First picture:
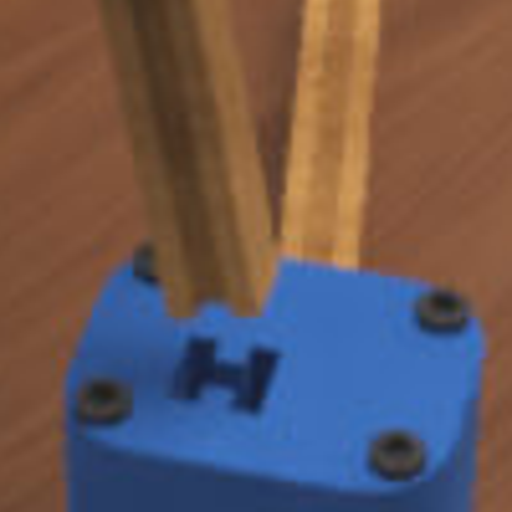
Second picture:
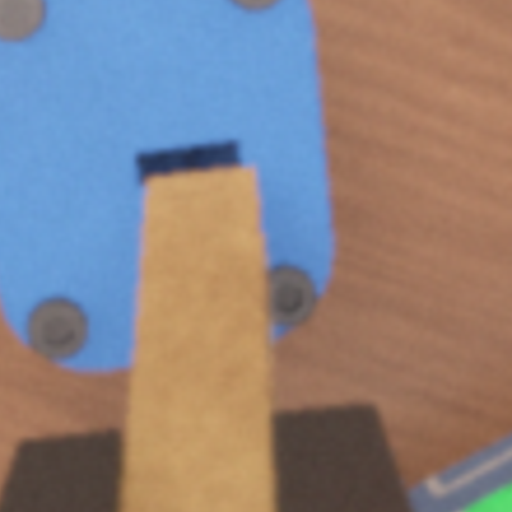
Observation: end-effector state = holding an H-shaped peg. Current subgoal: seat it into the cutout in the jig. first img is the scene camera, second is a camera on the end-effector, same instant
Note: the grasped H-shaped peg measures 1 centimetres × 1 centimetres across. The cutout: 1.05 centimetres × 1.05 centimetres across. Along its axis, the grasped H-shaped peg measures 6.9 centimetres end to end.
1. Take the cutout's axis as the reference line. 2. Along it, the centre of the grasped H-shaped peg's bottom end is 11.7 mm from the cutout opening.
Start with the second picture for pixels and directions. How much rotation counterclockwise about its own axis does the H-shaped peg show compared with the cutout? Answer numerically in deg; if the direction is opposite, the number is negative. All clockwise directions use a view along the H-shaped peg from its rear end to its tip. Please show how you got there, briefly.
Across its tip, its midline runs from (154, 226) to (261, 214)
Matched to the cutout, that would run from (154, 225) to (261, 216)
So it's rolled about 2° counterclockwise
Answer: 2
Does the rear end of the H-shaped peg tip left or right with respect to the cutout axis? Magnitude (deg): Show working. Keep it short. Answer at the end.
Tip at (207, 220)
30 mm back along its center line: (207, 390)
If it were straight, that would be at (262, 301)
The difference has a component of 52.3 px left
At about 12.86 px/mm, that's 52.3 / 12.86 = 4.1 mm
Its rear end leans asin(4.1 / 30) = 8° that way, so its tip points right
Answer: 8° left
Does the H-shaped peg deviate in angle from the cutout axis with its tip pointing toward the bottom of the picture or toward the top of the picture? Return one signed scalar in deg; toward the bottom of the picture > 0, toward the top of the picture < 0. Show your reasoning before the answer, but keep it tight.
Tip at (207, 220)
30 mm back along its center line: (207, 390)
If it were straight, that would be at (262, 301)
The difference has a component of 91.8 px toward the bottom of the picture
At about 12.44 px/mm, that's 91.8 / 12.44 = 7.4 mm
Its rear end leans asin(7.4 / 30) = 14° that way, so its tip points toward the top of the picture
Answer: -14
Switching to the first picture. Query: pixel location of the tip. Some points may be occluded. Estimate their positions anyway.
(224, 294)
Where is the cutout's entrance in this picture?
(224, 374)
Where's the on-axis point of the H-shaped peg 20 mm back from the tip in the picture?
(190, 130)
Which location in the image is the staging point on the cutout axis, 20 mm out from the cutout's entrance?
(224, 236)
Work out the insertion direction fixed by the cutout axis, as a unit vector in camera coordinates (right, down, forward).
[-0.02, 0.75, 0.67]
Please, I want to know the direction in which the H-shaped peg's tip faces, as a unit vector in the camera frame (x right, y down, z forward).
[0.17, 0.86, 0.48]
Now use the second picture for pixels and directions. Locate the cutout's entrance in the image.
(192, 196)
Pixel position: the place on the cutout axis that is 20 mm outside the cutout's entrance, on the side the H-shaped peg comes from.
(222, 239)
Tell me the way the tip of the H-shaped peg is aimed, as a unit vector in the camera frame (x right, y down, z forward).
[0.00, -0.63, 0.77]
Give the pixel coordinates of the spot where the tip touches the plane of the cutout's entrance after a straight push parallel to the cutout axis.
(191, 197)
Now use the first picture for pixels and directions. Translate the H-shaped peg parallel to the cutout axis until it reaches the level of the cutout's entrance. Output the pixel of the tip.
(224, 374)
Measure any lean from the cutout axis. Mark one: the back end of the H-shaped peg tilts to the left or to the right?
left
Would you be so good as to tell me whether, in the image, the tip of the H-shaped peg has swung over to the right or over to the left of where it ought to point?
It has swung 11° over to the right.
